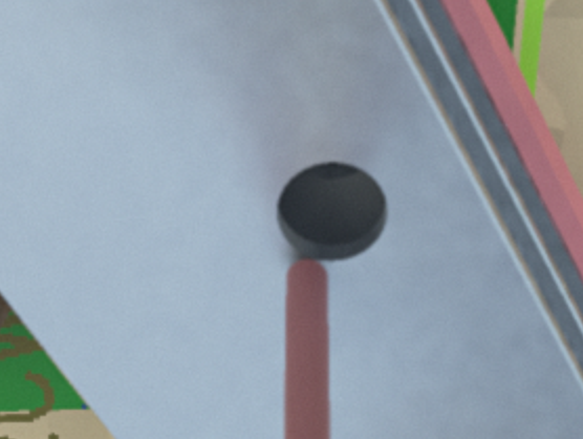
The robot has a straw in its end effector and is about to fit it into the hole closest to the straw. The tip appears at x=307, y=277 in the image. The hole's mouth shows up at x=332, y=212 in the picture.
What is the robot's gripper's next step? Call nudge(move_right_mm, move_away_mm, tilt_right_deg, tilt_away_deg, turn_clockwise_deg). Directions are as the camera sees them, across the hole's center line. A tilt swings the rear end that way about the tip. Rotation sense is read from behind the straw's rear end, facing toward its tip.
nudge(2.7, -6.3, 0, 0, 0)
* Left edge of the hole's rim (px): x=276, y=213
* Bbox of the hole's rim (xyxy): [277, 162, 387, 260]
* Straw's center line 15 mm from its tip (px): x=307, y=362
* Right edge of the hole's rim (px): x=387, y=212
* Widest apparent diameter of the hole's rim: 111 px
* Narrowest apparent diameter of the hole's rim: 98 px
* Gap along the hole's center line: 2.3 mm
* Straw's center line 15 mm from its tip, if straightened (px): x=307, y=362
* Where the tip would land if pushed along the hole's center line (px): x=307, y=265
